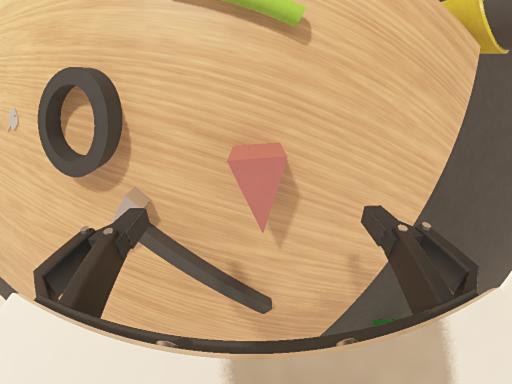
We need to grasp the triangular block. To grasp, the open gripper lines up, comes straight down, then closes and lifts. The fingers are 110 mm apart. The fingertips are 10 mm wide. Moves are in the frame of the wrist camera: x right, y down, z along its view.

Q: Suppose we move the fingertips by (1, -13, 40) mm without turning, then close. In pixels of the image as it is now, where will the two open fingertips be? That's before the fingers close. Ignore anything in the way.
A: (176, 191) and (336, 190)

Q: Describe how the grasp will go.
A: The fingers miss it, and close on air.
